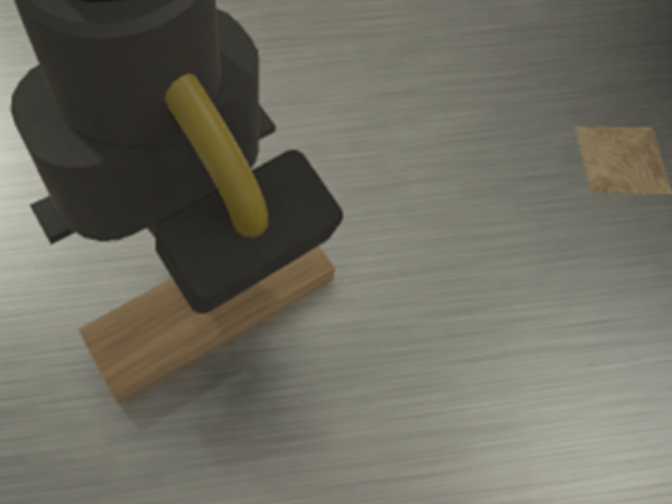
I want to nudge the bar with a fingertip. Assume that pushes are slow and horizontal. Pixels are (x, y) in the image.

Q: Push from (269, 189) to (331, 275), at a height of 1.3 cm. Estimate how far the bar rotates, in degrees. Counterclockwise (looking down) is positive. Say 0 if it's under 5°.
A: -28
